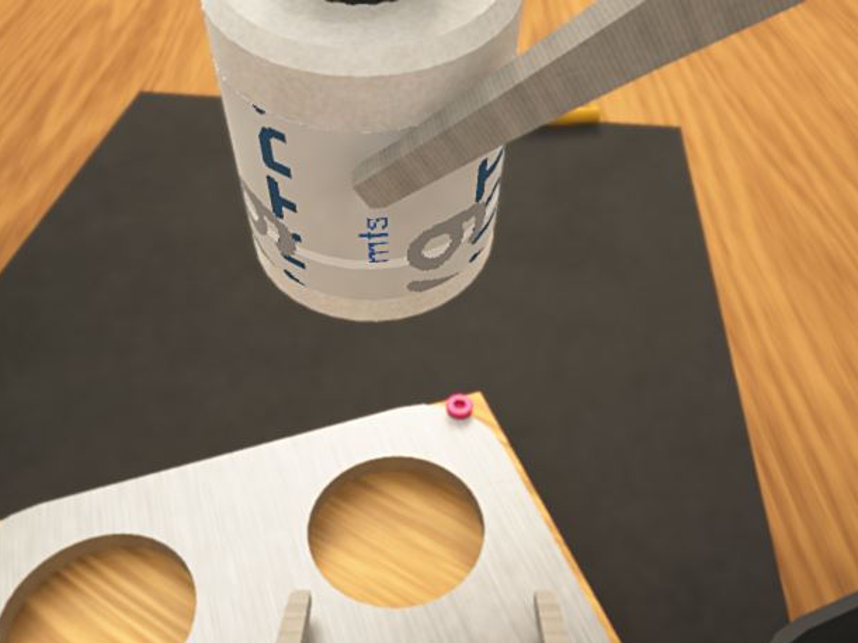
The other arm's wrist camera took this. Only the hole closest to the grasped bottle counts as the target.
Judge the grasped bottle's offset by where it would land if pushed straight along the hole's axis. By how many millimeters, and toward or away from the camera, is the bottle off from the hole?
6 mm away from the camera.
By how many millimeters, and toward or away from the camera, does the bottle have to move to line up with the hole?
6 mm toward the camera.
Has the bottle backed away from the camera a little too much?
Yes
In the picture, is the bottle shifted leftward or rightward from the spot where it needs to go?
It's shifted leftward.
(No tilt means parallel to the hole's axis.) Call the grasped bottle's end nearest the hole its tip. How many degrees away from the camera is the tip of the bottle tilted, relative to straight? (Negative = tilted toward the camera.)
11°
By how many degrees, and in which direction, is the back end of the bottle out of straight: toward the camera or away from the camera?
11°, toward the camera
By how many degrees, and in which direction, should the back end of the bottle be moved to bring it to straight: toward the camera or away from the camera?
11°, away from the camera
